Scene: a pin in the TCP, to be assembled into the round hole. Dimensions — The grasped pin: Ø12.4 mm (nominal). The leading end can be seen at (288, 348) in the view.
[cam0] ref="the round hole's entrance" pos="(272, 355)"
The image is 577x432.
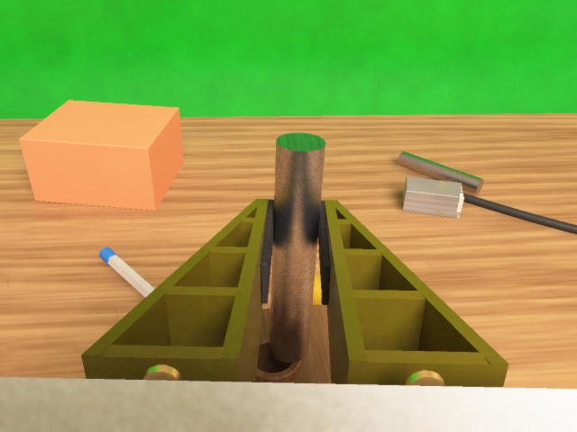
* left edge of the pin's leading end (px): (269, 347)
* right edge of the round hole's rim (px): (292, 356)
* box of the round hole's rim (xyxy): [252, 340, 292, 371]
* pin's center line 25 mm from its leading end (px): (292, 284)
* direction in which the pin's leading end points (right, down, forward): [-0.04, 0.86, 0.50]
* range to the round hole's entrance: 17.2 cm
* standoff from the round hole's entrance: 2.5 mm
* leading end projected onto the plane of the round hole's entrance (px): (288, 353)
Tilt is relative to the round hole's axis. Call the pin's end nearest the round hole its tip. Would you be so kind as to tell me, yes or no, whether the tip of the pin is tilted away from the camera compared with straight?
No
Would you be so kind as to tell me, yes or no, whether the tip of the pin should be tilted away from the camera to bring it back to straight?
Yes
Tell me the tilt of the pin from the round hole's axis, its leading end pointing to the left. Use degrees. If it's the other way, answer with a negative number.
1
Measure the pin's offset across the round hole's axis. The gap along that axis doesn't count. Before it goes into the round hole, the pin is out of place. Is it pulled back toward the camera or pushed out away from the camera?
Pushed out
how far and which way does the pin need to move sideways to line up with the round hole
5.1 mm left
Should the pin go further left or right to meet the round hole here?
left
